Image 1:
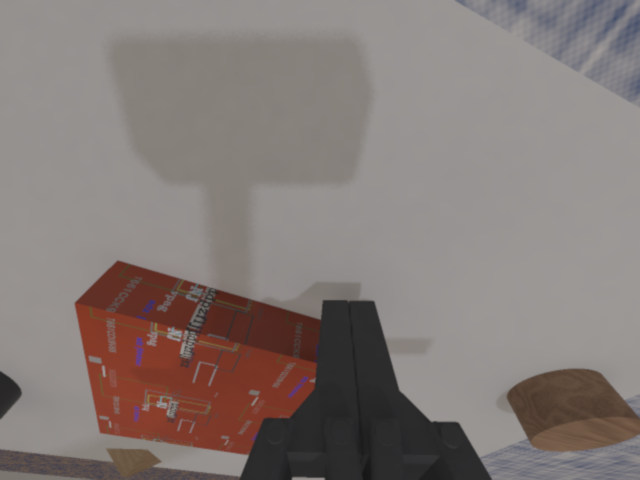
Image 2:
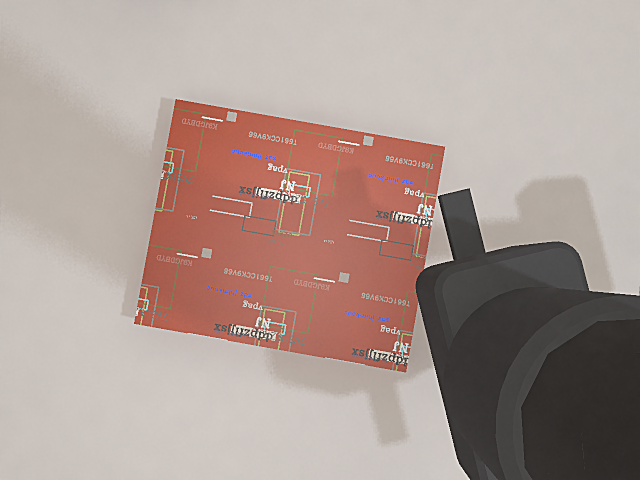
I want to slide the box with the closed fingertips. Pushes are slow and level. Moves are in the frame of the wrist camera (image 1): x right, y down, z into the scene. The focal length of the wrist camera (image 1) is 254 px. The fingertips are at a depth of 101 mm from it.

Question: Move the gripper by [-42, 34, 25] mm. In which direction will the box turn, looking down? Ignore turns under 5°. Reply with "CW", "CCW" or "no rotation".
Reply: no rotation

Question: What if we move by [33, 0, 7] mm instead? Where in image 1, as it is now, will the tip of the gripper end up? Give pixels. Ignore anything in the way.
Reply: [421, 313]

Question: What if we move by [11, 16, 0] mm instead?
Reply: [375, 358]

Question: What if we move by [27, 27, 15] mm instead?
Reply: [403, 367]
